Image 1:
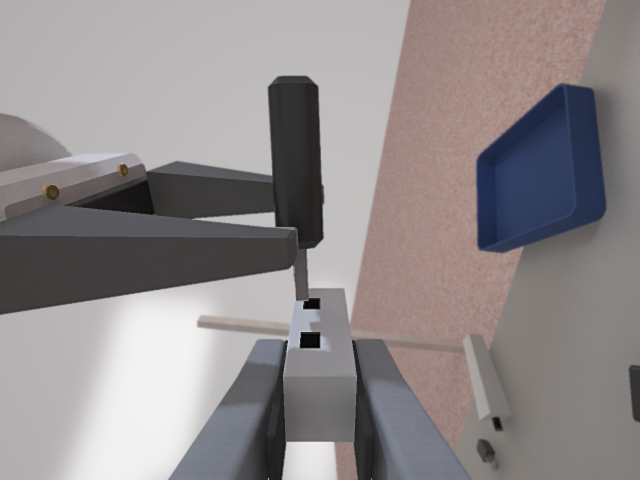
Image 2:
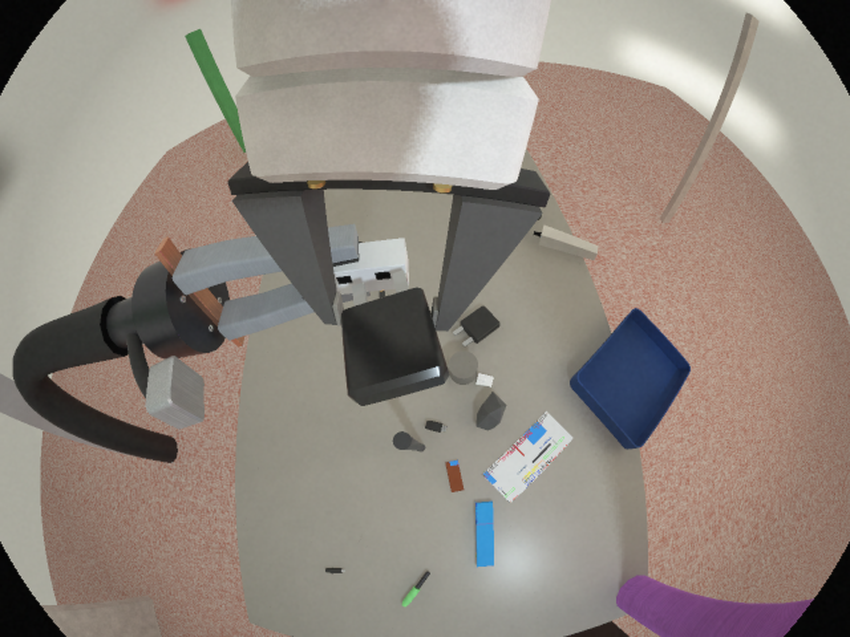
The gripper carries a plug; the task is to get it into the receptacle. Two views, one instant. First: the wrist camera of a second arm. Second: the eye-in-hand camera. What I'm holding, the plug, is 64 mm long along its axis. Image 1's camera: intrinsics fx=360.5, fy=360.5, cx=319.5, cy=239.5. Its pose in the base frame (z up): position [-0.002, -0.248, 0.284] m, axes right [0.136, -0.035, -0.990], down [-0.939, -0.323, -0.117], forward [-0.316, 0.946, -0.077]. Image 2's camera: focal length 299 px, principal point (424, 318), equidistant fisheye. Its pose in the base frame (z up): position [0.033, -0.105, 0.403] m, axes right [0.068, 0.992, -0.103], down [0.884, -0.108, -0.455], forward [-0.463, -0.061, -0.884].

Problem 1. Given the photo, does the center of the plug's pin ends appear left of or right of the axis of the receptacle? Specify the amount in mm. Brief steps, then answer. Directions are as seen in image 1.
Leading end at (300, 288), receptacle at (311, 320)
Gap along the axis ≈ 6.5 mm
Pushed straight in, it lands at (300, 305)
Its miss has a component of 10.2 px left
Scale that way ≈ 2.97 px/mm
Offset = 10.2 / 2.97 = 3.4 mm
=> Left, 3.4 mm
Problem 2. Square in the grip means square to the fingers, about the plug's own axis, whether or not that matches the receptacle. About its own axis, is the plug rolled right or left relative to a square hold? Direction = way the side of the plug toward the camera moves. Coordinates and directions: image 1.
Right
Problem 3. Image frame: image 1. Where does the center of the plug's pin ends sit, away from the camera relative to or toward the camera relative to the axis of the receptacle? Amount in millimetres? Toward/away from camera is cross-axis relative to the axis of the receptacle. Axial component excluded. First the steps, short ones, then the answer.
Image 1: leading end at (300, 288), receptacle at (311, 320)
Image 2: leading end at (378, 279), receptacle at (363, 277)
Let g be the gap along the axis, d the offset away from image 1's camera, and s the offset to the right in image 1
s ≈ -3.4 mm
In image 1 it looks 10.6 mm out along the axis: 0.85 g + 0.52 d + 0.01 s = 10.6
In image 2 it looks 8.0 mm across the axis (right is positive): 0.94 d + 0.35 s = 8.0
Solving: g = 6.5 mm, d = 9.8 mm
=> Away, 9.8 mm
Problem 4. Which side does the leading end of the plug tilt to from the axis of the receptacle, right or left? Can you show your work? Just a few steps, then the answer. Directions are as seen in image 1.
Leading end at (300, 288)
50 mm back along its center line: (293, 138)
If it were straight, that would be at (297, 137)
The difference has a component of 4.5 px left
At about 3.22 px/mm, that's 4.5 / 3.22 = 1.4 mm
Its rear end leans asin(1.4 / 50) = 2° that way, so its leading end points right
=> Right
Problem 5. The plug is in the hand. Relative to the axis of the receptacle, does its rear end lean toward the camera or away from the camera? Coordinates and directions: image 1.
Away
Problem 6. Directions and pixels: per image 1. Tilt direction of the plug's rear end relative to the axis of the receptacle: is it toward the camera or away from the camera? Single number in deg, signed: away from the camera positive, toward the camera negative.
10
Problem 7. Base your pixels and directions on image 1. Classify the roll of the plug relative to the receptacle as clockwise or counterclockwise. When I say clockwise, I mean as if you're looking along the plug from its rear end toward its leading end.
Counterclockwise
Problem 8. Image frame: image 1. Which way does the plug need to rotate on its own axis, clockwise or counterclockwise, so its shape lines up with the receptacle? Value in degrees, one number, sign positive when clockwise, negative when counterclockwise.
6
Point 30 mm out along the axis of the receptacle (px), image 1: (310, 231)
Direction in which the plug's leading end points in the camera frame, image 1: [0.04, 0.99, 0.15]
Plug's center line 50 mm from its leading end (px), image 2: (393, 361)
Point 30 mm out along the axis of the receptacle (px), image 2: (358, 322)
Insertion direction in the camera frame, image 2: [-0.05, -0.81, 0.58]
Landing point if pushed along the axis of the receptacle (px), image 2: (379, 271)
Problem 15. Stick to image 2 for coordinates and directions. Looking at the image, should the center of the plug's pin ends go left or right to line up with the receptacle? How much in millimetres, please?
Left, 8.2 mm
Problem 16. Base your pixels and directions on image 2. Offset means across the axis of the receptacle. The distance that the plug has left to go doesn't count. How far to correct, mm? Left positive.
8.2 mm
